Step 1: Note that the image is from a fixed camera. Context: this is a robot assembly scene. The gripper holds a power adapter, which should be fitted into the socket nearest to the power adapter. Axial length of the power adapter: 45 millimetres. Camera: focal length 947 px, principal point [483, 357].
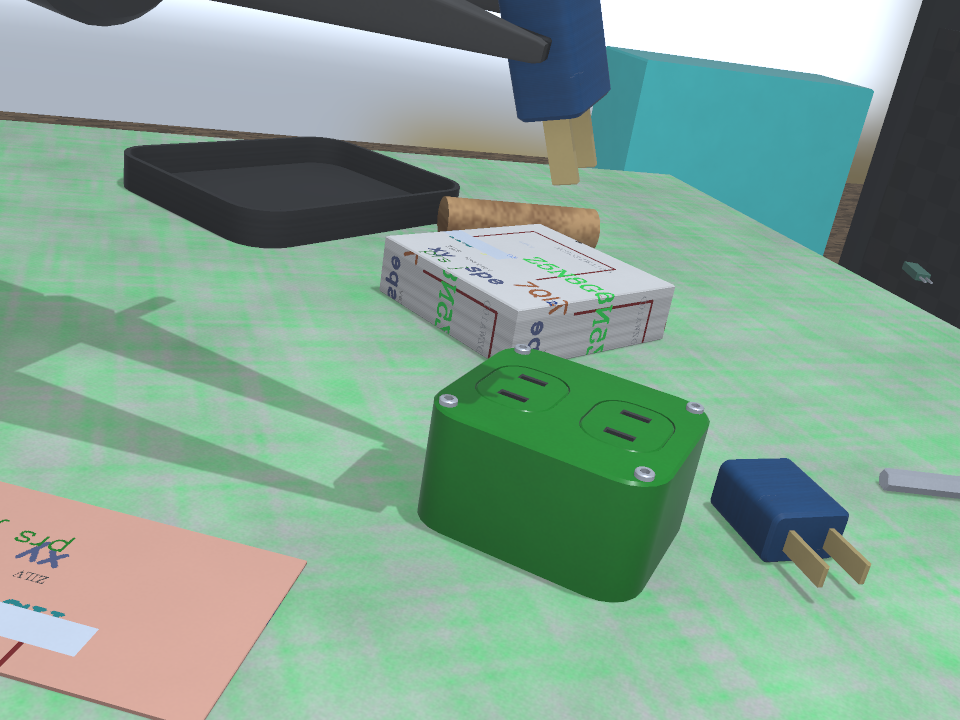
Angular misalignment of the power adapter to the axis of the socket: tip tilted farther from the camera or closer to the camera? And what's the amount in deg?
farther, 5.0°
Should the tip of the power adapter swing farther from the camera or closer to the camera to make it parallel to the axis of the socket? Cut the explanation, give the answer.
closer
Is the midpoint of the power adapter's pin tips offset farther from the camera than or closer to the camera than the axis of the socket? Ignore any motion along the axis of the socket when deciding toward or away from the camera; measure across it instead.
closer
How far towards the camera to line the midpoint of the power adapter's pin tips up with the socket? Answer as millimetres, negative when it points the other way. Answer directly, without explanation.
-2
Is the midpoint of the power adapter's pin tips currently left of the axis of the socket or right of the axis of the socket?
right
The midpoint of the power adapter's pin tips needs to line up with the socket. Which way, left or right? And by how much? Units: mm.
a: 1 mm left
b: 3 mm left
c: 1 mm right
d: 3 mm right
b
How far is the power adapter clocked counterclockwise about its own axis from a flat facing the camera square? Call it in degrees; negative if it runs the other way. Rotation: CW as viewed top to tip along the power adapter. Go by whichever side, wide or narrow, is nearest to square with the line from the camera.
-21.7
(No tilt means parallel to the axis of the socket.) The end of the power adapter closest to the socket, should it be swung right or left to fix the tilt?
It should be swung left.
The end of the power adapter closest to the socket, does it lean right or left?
It leans right.
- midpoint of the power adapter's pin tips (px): [575, 175]
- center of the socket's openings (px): [523, 387]
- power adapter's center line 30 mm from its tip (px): [556, 45]
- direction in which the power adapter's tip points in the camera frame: [0.18, 0.88, 0.43]
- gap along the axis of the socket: 58 mm
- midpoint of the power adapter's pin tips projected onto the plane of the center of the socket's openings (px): [532, 393]
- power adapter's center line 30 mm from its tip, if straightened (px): [601, 43]
